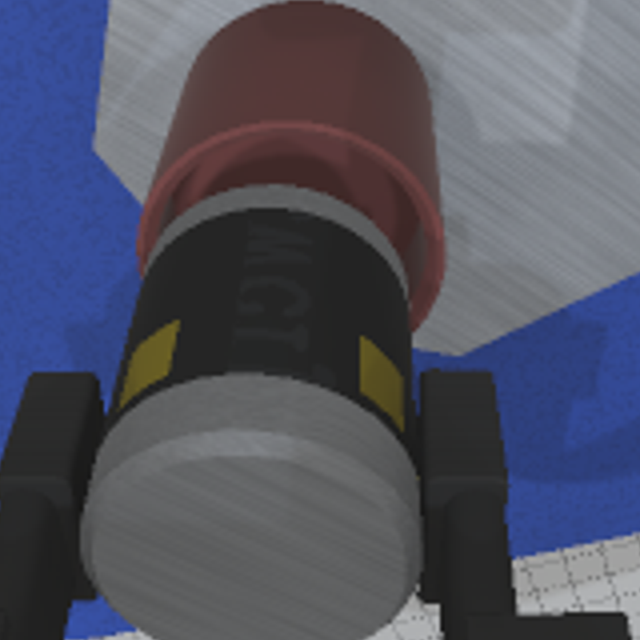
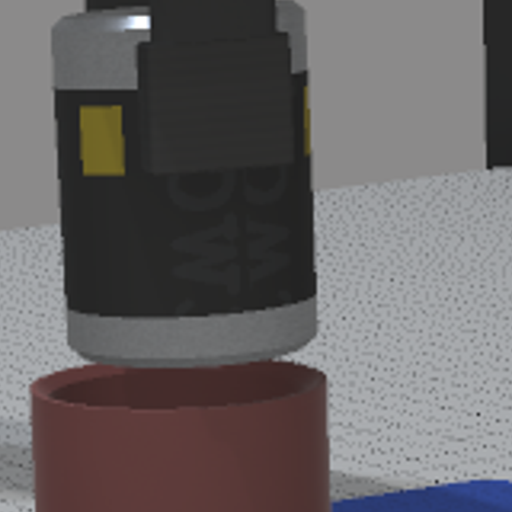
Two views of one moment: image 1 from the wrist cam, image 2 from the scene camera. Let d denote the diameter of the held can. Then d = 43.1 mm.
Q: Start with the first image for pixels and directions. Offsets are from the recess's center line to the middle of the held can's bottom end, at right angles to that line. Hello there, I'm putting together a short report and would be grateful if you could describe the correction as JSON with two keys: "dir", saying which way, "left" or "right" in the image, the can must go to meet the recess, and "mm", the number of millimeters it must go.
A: {"dir": "right", "mm": 1.8}
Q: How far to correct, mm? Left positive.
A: -1.8 mm
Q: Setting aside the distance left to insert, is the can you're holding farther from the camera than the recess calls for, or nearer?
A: Farther
